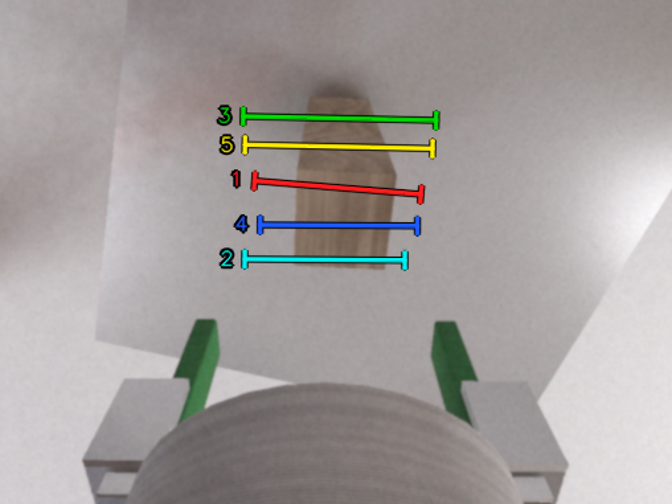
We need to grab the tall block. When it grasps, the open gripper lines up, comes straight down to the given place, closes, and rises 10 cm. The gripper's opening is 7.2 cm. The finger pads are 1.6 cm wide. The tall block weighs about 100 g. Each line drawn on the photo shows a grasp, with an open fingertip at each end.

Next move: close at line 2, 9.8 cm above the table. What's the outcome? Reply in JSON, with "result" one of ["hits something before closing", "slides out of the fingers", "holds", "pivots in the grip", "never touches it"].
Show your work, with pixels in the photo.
Open fingertips: (244, 259) and (404, 260)
Way in: clear.
Between the pads: nothing. They close 0.5 cm to the side of it.
Answer: {"result": "never touches it"}
